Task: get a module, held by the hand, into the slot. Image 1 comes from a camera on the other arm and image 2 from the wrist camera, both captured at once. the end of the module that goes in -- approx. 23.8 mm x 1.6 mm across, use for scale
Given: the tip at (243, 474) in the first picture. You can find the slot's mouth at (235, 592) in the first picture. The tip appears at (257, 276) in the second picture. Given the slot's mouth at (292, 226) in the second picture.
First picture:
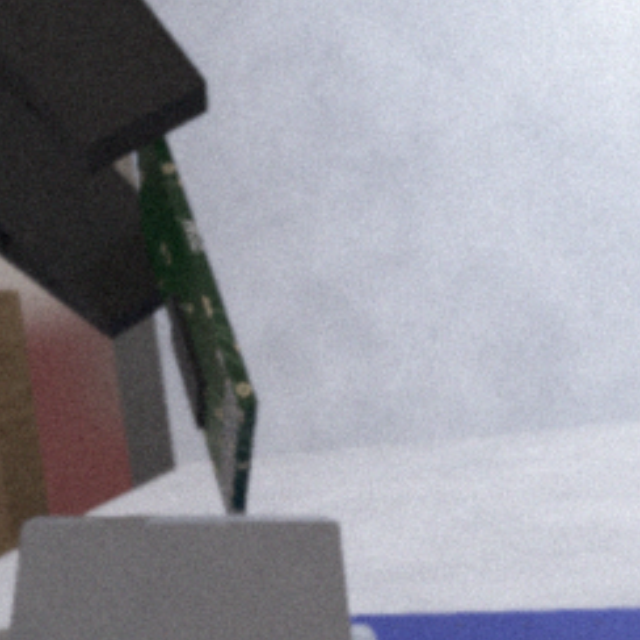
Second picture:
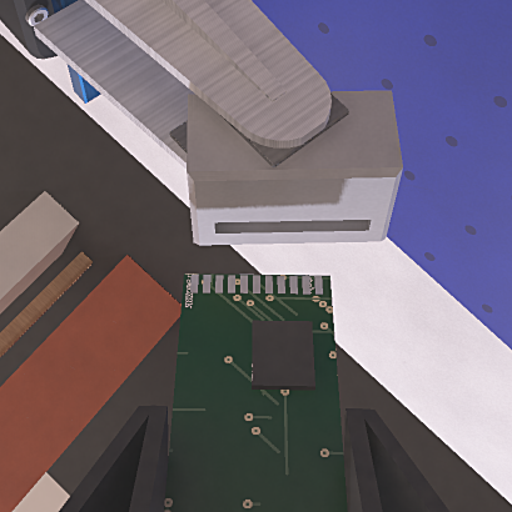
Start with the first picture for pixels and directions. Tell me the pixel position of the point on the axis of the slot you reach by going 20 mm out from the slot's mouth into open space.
(229, 406)
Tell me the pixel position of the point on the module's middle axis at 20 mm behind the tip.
(189, 304)
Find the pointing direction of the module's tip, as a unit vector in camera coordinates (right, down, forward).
[0.25, 0.80, -0.55]
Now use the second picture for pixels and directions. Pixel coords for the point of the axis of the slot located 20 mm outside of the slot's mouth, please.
(299, 341)
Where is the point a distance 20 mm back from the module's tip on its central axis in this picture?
(256, 384)
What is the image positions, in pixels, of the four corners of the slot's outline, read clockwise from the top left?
(214, 222), (371, 219), (368, 230), (215, 233)
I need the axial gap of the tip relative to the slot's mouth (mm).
8.6
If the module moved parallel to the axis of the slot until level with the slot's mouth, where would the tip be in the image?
(255, 229)
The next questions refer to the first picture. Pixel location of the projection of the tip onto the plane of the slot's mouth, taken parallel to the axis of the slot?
(246, 564)
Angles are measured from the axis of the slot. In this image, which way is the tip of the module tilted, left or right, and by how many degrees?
Right, 14 degrees
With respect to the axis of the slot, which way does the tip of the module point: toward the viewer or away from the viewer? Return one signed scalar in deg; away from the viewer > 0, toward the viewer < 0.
3
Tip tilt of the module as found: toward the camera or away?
As found, the tip is tilted 3° away from the camera.
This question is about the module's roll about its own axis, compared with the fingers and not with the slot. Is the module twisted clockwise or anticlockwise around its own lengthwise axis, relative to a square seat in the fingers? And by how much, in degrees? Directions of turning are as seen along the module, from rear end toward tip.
0°
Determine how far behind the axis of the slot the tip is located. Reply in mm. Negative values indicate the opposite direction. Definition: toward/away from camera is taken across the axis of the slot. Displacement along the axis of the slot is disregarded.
-6.2
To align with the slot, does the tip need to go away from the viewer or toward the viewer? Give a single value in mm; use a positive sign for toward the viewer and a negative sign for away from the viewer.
-6.2
